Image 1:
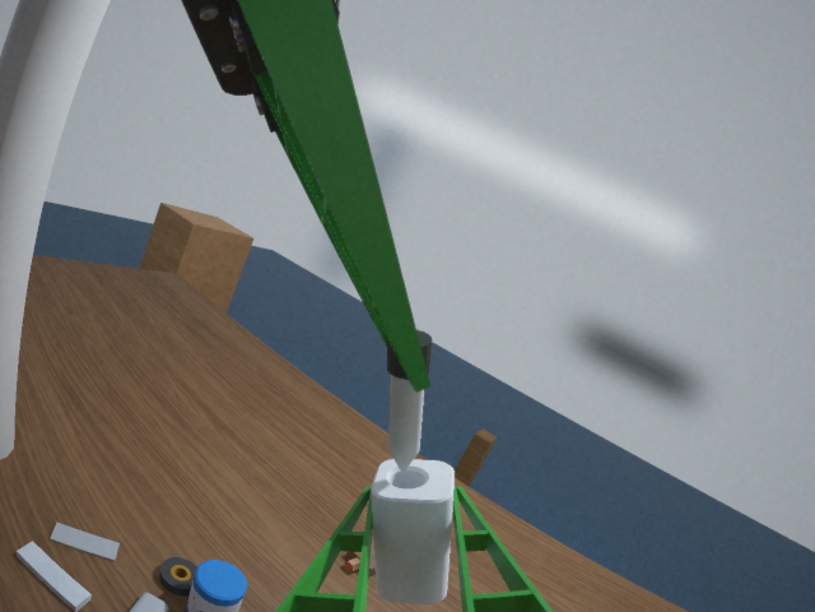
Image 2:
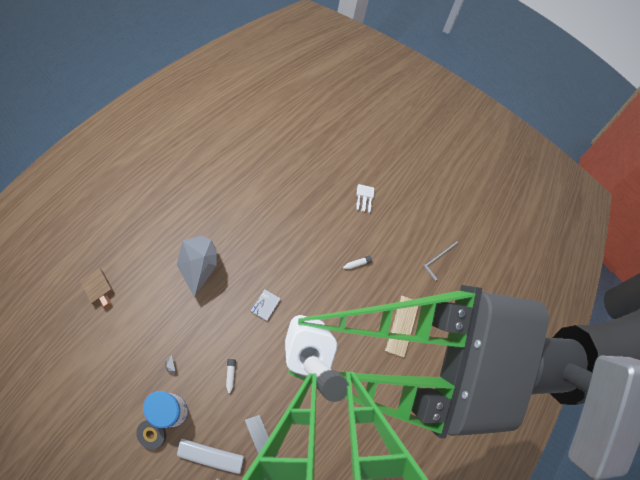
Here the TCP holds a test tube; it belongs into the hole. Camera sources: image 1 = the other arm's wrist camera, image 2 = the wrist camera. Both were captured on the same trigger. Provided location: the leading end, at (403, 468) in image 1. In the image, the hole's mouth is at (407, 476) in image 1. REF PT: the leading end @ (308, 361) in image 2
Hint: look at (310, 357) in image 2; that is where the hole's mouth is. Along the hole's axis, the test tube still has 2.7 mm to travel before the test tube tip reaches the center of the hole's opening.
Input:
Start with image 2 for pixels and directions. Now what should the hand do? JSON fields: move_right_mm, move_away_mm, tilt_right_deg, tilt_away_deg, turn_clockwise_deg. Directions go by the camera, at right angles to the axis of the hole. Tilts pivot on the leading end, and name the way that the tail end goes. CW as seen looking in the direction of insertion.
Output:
{"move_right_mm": 1.3, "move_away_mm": -0.9, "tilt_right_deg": -9, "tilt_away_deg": -2, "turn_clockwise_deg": 0}

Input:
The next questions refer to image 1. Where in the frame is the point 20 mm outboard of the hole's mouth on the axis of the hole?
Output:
(407, 421)

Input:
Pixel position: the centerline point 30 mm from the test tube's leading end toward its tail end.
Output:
(407, 389)

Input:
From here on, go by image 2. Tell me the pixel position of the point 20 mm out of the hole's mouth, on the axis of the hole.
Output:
(313, 368)

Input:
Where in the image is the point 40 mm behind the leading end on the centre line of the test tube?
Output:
(331, 384)

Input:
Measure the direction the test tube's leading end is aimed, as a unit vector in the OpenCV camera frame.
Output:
[-0.27, 0.07, 0.96]

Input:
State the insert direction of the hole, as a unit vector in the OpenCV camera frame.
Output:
[-0.11, 0.05, 0.99]

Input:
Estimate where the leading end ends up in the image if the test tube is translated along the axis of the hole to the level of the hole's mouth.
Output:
(308, 359)

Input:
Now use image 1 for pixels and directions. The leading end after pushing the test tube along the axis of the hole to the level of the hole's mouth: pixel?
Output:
(403, 475)

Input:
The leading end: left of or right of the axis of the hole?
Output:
left

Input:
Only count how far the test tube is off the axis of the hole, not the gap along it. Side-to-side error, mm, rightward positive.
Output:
-1.4 mm
